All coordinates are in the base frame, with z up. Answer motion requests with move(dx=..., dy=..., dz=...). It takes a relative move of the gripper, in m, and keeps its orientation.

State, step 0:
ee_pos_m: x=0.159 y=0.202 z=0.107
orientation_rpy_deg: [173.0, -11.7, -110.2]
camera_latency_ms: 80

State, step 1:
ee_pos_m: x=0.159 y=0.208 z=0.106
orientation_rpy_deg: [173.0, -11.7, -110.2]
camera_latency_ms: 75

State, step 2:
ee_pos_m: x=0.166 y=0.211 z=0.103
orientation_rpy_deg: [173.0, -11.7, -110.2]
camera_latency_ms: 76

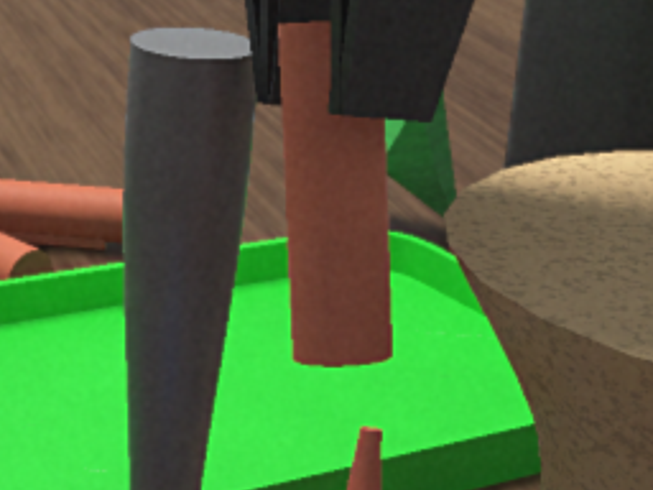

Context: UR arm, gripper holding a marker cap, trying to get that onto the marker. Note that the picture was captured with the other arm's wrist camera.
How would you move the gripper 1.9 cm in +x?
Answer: move(dx=0.019, dy=0.000, dz=0.000)
